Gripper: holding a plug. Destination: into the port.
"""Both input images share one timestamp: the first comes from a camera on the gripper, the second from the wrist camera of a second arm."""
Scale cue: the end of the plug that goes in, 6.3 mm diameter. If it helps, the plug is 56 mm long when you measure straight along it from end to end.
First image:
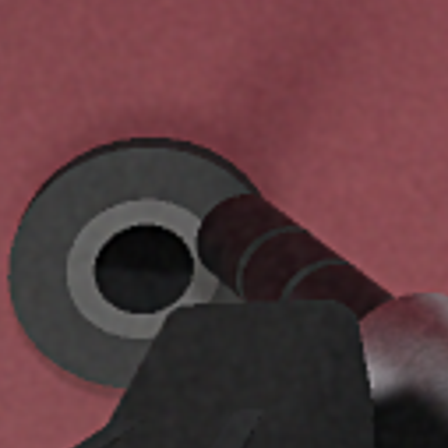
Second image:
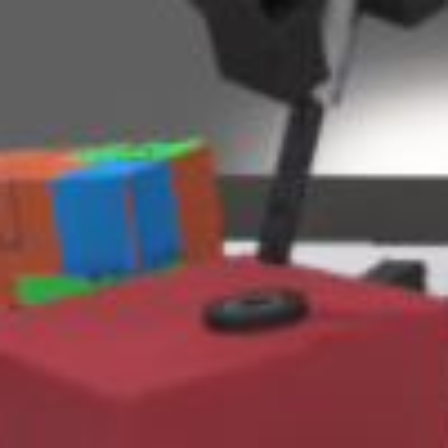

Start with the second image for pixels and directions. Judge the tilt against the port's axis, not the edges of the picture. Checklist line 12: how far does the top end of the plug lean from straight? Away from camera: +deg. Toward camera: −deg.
8.2°
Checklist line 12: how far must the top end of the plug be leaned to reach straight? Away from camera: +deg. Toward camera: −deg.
-8.2°
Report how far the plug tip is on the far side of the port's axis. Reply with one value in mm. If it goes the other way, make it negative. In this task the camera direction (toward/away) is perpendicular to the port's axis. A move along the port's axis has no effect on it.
7
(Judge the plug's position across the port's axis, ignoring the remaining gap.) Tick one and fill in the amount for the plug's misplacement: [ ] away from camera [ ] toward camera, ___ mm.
Away from camera, 7 mm
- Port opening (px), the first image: [144, 269]
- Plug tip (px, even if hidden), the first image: [234, 232]
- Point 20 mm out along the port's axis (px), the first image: [122, 363]
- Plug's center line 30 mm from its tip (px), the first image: [409, 374]
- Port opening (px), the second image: [253, 302]
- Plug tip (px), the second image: [271, 263]
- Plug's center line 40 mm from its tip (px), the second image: [322, 43]
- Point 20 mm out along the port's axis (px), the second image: [239, 191]
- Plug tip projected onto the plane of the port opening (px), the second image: [274, 291]
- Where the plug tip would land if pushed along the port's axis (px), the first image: [236, 212]
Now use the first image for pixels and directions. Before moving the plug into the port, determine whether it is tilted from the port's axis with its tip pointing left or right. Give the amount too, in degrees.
Left, 21.9°
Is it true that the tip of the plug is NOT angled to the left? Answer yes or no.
no
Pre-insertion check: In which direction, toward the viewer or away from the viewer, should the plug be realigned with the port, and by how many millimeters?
Away from the viewer, 5 mm
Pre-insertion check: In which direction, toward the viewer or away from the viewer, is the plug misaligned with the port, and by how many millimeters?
Toward the viewer, 5 mm
